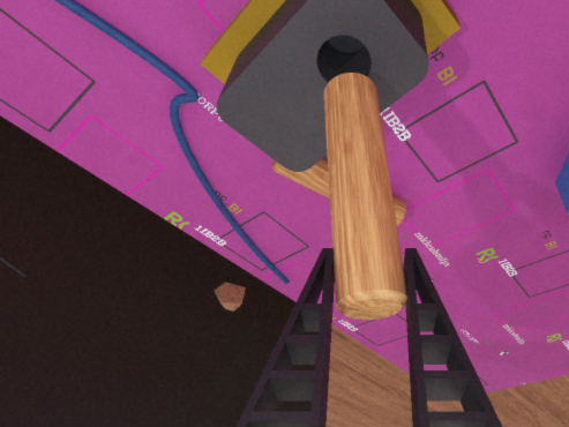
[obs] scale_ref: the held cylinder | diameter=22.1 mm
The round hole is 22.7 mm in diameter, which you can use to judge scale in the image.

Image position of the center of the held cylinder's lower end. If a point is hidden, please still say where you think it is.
(350, 92)
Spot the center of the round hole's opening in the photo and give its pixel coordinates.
(344, 63)
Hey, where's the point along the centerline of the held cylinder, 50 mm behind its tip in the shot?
(360, 188)
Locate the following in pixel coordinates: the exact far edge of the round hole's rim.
(341, 88)
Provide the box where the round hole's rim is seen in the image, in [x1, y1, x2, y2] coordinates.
[316, 35, 371, 88]
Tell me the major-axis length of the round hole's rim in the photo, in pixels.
55 px
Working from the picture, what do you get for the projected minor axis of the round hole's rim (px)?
52 px
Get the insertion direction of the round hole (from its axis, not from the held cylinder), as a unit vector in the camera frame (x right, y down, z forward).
[0.02, -0.77, 0.63]
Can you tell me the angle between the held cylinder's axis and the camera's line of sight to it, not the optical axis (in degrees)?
41°
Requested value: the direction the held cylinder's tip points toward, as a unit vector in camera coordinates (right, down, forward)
[-0.09, -0.88, 0.47]
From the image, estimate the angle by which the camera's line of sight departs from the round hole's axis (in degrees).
27°
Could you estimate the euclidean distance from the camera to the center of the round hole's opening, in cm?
19.1 cm
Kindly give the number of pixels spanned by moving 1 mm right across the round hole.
2.4
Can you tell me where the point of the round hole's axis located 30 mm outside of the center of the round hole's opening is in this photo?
(339, 102)
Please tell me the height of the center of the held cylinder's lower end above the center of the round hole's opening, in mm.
9.5 mm
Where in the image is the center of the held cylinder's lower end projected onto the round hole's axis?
(342, 74)
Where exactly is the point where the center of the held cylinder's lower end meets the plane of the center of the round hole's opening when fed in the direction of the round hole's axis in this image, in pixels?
(351, 80)
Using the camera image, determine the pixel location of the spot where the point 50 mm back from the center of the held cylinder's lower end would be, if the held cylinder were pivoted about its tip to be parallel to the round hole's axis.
(343, 170)
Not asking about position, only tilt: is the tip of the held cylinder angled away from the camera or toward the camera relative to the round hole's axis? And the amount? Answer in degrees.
toward, 10°
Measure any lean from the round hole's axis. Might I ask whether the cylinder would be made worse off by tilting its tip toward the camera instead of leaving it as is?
Yes
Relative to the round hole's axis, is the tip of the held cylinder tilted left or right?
left
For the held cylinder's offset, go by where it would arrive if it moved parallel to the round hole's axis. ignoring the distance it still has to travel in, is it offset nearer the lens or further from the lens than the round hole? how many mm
further from the lens, 7.0 mm
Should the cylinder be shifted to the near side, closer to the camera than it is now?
Yes
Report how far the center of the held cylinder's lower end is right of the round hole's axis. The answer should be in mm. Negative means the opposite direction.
3.6
